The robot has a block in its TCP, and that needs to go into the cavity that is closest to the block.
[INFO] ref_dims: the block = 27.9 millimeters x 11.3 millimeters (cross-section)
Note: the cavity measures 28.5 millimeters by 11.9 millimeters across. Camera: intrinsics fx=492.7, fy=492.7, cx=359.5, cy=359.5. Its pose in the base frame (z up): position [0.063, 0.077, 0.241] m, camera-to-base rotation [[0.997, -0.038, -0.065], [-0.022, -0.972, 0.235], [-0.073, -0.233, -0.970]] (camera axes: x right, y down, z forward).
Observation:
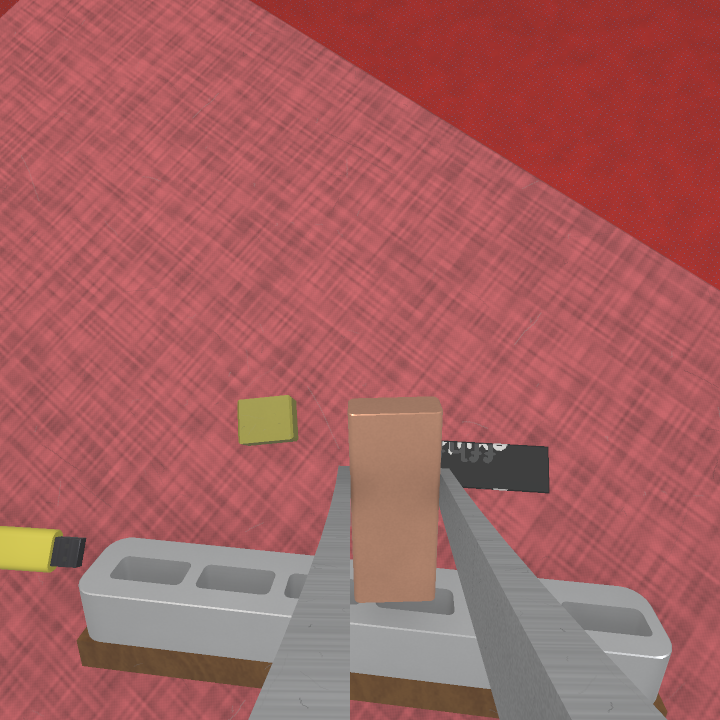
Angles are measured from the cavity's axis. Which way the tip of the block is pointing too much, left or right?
It points too much to the right.

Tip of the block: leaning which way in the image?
Right

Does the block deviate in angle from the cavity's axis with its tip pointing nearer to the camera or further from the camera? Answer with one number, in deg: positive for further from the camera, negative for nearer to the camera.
+2

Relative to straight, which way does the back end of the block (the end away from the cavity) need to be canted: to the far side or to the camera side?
Far side

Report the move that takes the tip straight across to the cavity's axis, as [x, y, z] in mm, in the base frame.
[8.2, 2.6, -5.2]

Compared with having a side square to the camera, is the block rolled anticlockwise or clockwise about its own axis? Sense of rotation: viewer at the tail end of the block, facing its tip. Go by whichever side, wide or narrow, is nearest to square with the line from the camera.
Anticlockwise

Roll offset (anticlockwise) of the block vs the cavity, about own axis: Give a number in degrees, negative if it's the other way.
+7

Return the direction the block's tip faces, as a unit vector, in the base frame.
[-0.04, -0.82, -0.57]

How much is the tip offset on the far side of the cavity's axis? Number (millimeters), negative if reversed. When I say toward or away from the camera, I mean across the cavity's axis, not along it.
-6.5

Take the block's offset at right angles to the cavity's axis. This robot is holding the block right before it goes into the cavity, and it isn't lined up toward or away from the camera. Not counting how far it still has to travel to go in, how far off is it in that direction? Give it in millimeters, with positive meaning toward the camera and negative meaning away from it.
+6.5 mm
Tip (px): (393, 589)
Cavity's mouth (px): (414, 598)
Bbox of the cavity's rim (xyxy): [374, 581, 455, 615]
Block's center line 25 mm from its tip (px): (394, 532)
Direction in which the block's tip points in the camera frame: [0.02, 0.93, 0.36]

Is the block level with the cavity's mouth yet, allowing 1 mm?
No
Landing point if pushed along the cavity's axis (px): (392, 609)
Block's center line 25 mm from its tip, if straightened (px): (397, 531)
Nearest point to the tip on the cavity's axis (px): (416, 578)
